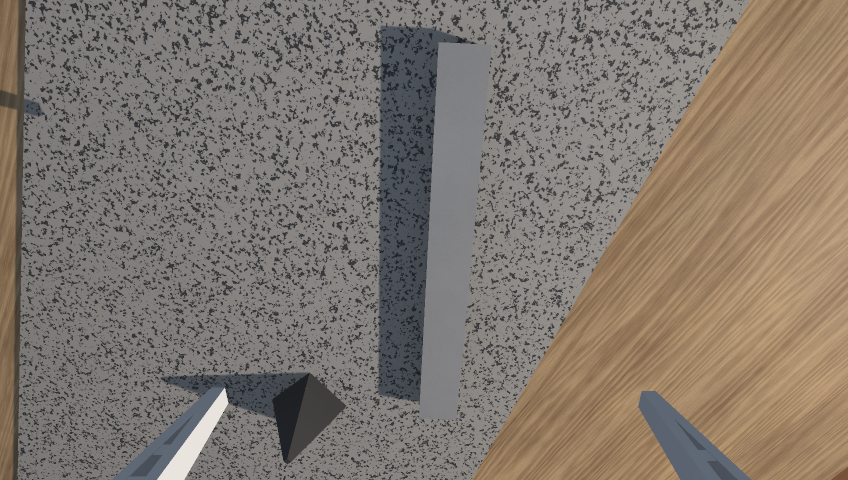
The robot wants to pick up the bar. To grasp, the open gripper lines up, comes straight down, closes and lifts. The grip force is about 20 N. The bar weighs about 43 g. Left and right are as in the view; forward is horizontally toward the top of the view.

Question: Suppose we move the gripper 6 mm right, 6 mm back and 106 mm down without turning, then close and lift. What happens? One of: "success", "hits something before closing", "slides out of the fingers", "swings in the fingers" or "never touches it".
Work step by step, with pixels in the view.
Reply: Open fingertips: [340, 251] and [547, 252]
Their height above the table: 4 mm
Way in: clear.
The fingers overlap it by 8 mm from their tips.
Width at the pads: 20 mm
Once gripped, the pads press on it head-on.
Weight: about 43 g
Center of mass: [448, 258], 3 mm horizontally from the middle of where it's gripped
The pads can hold that.
Answer: success

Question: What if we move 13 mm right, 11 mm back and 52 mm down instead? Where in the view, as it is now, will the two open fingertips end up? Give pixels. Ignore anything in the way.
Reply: [331, 318] and [604, 320]

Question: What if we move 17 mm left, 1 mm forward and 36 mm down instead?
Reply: [224, 313] and [534, 314]

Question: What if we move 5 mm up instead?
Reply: [217, 409] and [649, 413]

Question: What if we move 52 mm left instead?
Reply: [17, 392] and [423, 396]

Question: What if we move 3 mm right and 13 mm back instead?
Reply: [247, 434] and [642, 438]
